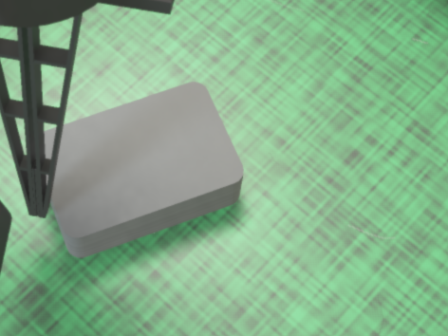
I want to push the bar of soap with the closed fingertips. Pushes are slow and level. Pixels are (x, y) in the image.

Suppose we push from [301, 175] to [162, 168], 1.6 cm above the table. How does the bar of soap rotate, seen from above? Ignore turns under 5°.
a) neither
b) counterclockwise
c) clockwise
a
